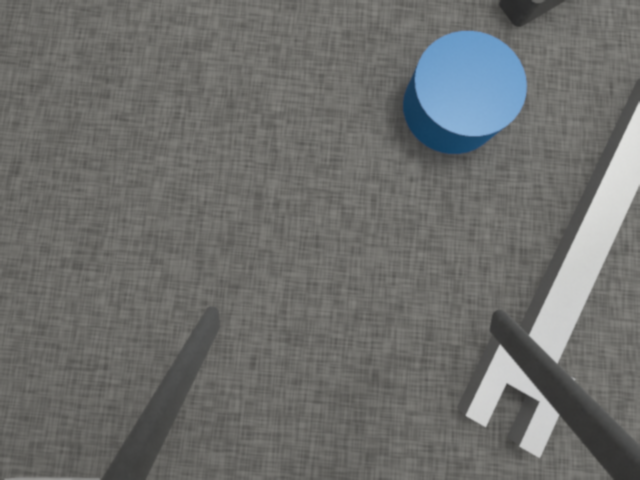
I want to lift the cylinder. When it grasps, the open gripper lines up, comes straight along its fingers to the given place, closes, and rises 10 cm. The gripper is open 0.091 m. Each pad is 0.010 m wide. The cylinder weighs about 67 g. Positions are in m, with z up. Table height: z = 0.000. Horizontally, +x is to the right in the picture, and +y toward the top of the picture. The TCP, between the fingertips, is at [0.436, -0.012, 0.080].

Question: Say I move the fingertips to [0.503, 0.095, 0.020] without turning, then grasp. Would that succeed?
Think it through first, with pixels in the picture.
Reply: Open fingertips: [379, 108] and [543, 111]
Their height above the table: 0.020 m
Way in: clear.
The fingers overlap it by 0.009 m from their tips.
Width at the pads: 0.055 m
Once gripped, the pads press on it about 20° from head-on.
Weight: about 67 g
Center of mass: [460, 95]
The pads can hold that.
Answer: Yes
